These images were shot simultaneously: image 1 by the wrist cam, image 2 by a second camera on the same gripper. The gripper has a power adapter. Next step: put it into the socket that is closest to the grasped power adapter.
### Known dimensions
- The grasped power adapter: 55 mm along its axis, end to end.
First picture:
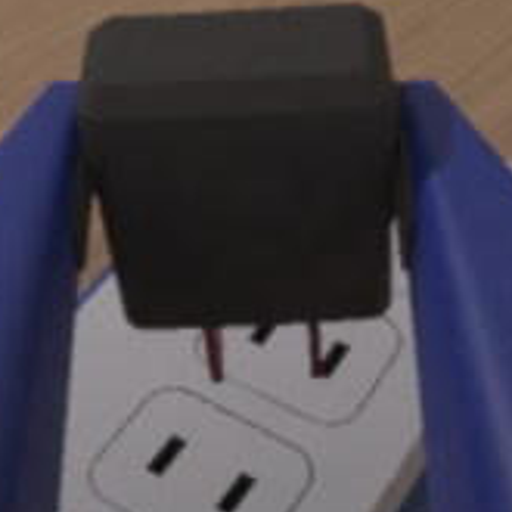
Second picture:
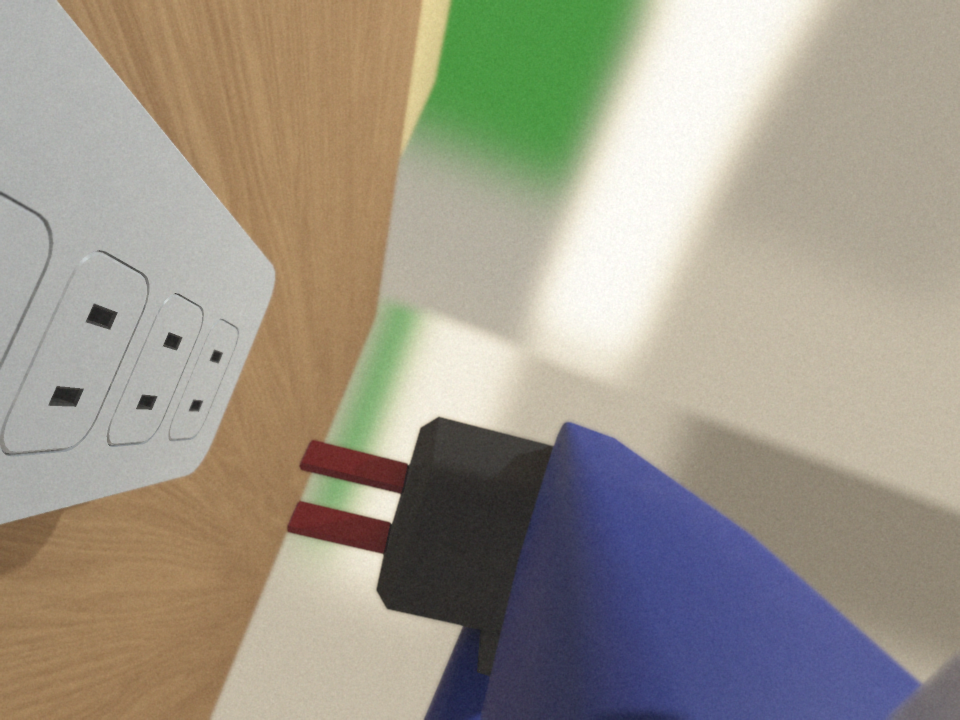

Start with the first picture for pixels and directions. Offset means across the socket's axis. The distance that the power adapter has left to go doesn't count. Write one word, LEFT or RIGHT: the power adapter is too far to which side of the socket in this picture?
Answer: RIGHT
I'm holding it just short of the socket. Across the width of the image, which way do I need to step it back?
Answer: To the left.
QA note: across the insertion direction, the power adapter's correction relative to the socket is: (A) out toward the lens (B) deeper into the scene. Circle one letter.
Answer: B
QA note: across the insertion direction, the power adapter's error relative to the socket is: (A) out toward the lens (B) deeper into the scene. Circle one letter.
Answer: A
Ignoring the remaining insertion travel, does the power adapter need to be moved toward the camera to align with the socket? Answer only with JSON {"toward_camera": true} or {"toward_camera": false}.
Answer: {"toward_camera": false}
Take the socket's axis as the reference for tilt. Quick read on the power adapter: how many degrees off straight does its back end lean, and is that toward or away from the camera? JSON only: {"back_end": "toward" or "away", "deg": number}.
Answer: {"back_end": "away", "deg": 3}
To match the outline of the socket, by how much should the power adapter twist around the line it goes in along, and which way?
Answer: Clockwise, 32°.
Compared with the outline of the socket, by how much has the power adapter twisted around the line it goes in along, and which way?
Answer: Anticlockwise, 32°.
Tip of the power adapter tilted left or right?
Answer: Right
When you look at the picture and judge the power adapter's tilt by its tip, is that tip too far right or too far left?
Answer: The tip is too far right.
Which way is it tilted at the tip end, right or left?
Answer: right
